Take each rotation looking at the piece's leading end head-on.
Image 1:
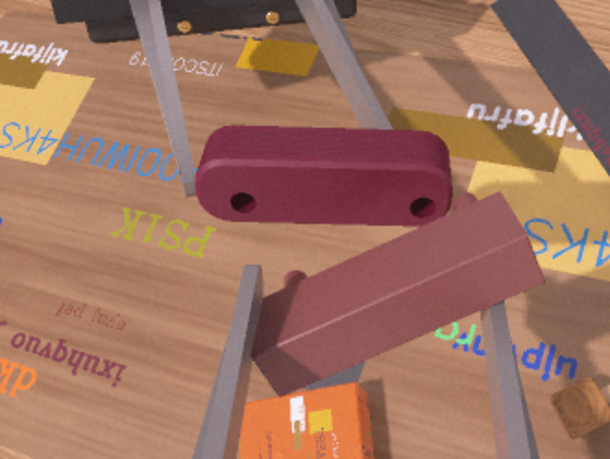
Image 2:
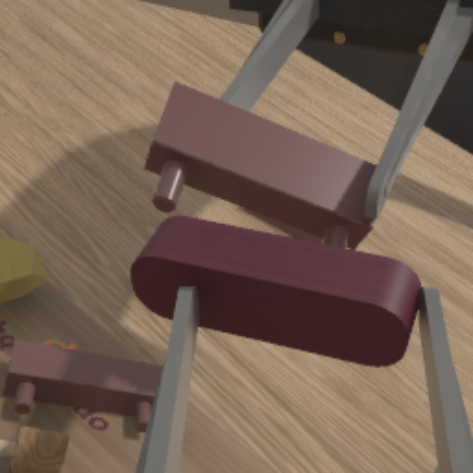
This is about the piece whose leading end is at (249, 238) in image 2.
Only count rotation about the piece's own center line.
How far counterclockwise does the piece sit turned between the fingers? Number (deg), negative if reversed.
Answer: -26

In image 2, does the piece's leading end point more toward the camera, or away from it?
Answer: Toward
